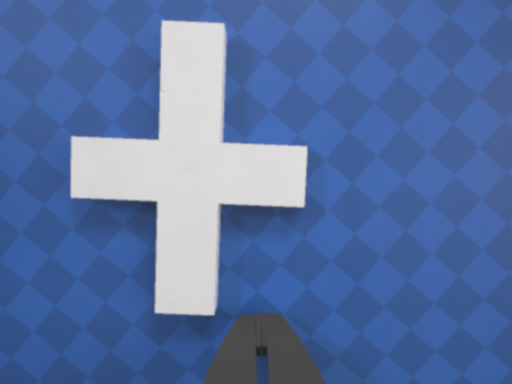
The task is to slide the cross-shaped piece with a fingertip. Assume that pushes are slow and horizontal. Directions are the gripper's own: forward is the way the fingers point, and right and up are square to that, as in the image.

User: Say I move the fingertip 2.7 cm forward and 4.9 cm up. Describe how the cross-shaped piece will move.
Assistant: It slides, and turns counterclockwise by about 15° (seen from above).
